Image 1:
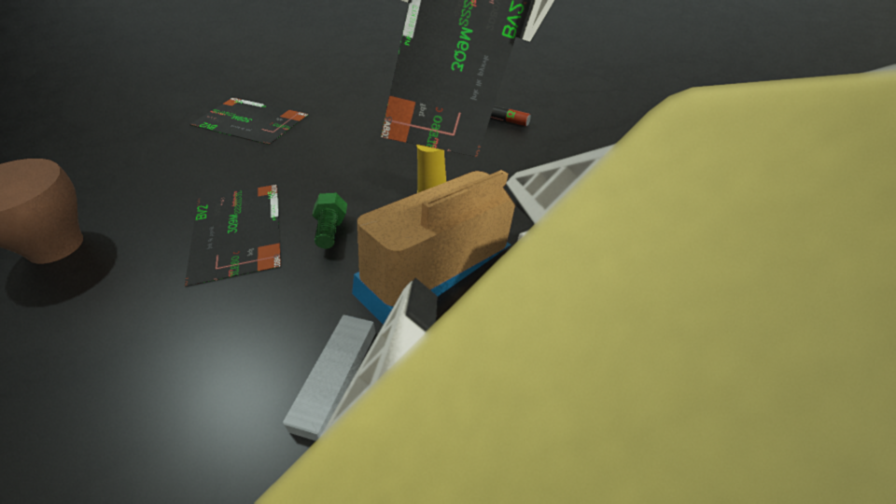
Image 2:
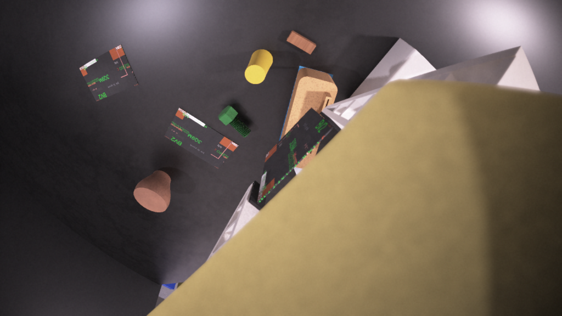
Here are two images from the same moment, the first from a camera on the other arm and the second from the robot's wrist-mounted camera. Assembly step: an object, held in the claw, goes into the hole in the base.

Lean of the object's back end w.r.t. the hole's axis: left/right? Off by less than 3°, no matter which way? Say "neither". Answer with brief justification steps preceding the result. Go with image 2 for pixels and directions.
Tip at (288, 131)
50 mm back along its center line: (291, 147)
If it were straight, that would be at (287, 166)
The difference has a component of 5.9 px right
At about 1.58 px/mm, that's 5.9 / 1.58 = 3.7 mm
Its back end leans asin(3.7 / 50) = 4° that way, so its tip points left
So: right
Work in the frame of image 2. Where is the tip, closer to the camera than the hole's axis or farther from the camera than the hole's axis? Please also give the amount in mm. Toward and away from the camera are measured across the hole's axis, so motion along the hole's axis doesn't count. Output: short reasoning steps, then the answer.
Image 2: tip at (288, 131), hole at (319, 127)
Image 1: tip at (430, 147), hole at (467, 187)
Let g be the gap along the axis, d the offset away from image 2's camera, and s the offset to the right in image 2
s ≈ -25.8 mm
In image 2 it looks -2.0 mm out along the axis: 0.44 g + 0.89 d + 0.12 s = -2.0
In image 1 it looks 18.0 mm out along the axis: 0.86 g - 0.47 d - 0.18 s = 18.0
Solving: g = 12.8 mm, d = -5.1 mm
So: closer, 5.1 mm
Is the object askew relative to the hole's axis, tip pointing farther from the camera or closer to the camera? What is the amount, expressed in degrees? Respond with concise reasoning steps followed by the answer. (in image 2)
If it were straight, the object would be seen about 27° from end-on
It's seen about 11° from end-on
Its back end leans 27 - 11 = 16° closer to the camera, so its tip points farther from the camera
So: farther, 16°
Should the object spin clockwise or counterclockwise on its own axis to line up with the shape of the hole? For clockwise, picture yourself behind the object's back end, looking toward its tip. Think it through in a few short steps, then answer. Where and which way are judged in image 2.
Across its tip, its midline runs from (267, 153) to (310, 108)
Matched to the hole, that would run from (281, 160) to (296, 101)
So it's rolled about 29° clockwise
So: counterclockwise
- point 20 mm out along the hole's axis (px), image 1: (472, 152)
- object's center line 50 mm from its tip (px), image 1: (457, 47)
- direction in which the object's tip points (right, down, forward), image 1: [-0.27, 0.85, 0.44]
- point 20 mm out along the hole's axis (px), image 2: (321, 138)
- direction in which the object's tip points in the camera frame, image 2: [0.00, -0.30, 0.95]
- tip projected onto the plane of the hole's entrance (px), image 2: (288, 125)
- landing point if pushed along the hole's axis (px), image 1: (429, 168)
